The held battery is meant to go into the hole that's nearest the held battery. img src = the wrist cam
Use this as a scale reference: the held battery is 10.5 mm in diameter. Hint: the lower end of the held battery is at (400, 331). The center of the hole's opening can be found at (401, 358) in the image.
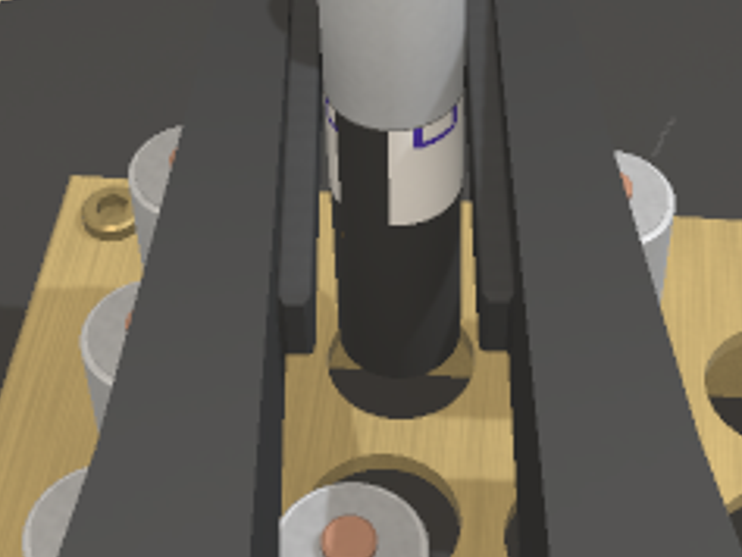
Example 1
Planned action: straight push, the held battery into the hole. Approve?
Yes. It's lined up and straight, so push it straight in.
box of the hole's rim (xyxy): [327, 300, 474, 419]
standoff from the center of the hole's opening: 3.9 mm
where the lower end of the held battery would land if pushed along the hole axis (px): (400, 359)
